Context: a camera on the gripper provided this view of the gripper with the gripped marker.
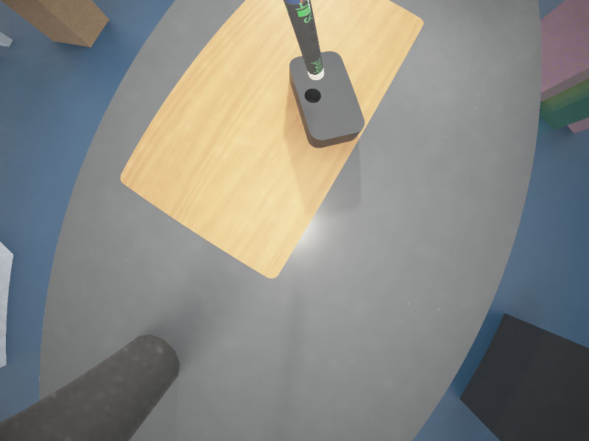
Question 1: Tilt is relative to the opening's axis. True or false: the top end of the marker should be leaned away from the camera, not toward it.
True
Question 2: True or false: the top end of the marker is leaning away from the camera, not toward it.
False
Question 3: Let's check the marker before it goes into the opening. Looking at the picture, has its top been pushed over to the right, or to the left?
Left
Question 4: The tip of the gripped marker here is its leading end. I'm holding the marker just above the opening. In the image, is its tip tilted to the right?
Yes
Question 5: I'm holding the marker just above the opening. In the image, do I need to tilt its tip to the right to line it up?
No
